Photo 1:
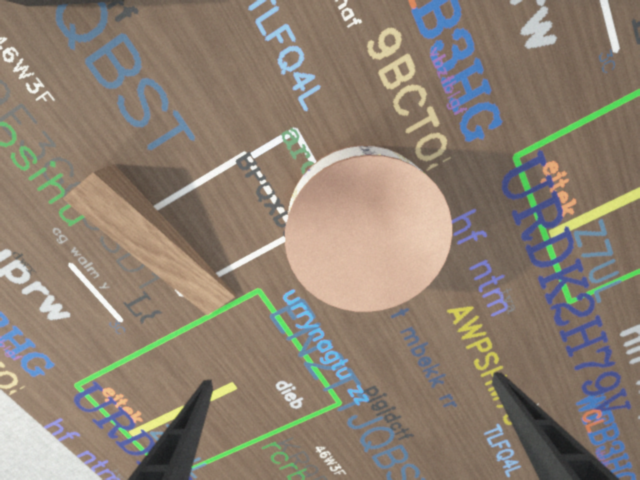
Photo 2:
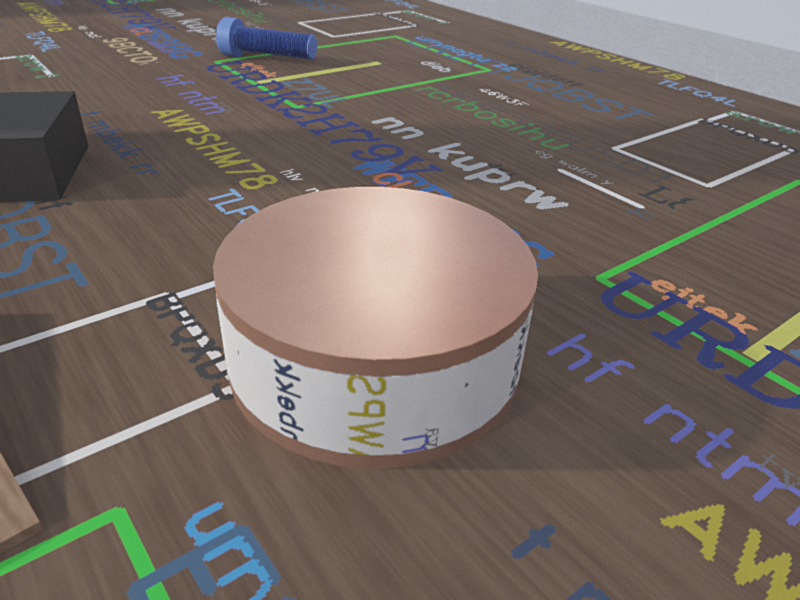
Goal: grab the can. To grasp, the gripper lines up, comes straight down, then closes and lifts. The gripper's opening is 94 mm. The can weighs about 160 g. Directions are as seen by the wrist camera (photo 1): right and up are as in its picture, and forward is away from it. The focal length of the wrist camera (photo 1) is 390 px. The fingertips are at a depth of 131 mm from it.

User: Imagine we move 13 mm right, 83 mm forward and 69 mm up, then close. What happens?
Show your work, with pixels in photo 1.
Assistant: Open fingertips: [278, 203] and [450, 199]
Their height above the table: 13 mm
Way in: clear.
The fingers overlap it by 22 mm from their tips.
Width at the pads: 82 mm
Once gripped, the pads press on it about 15° from head-on.
Weight: about 160 g
Center of mass: [364, 228], 14 mm horizontally from the middle of where it's gripped
The pads can hold that.
Answer: It's held firmly, and lifts cleanly.

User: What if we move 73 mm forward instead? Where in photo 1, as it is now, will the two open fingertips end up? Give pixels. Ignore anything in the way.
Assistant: [250, 333] and [430, 328]

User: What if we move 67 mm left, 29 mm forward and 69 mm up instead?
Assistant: [68, 191] and [297, 185]

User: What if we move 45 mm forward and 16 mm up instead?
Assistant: [240, 311] and [448, 306]

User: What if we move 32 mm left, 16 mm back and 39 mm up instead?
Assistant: [87, 273] and [407, 265]
